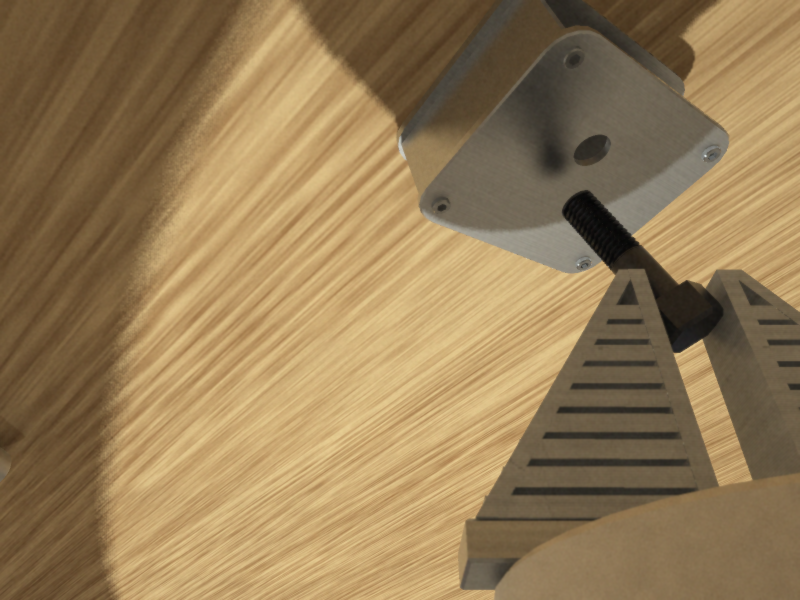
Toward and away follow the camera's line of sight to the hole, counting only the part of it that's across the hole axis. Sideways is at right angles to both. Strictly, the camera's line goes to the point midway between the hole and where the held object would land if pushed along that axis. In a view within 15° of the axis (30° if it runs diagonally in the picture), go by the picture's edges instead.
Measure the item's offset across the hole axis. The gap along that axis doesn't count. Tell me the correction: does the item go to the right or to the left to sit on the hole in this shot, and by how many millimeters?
To the right, 8 millimeters

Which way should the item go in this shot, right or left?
It should go right.

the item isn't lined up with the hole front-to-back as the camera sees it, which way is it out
back, away from the camera

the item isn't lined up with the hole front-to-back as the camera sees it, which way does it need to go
forward, toward the camera

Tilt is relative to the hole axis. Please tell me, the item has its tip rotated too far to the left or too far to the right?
Too far to the left.

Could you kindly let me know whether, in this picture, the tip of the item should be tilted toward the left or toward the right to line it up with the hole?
The tip should be tilted toward the right.

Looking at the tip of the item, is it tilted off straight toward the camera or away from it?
Toward
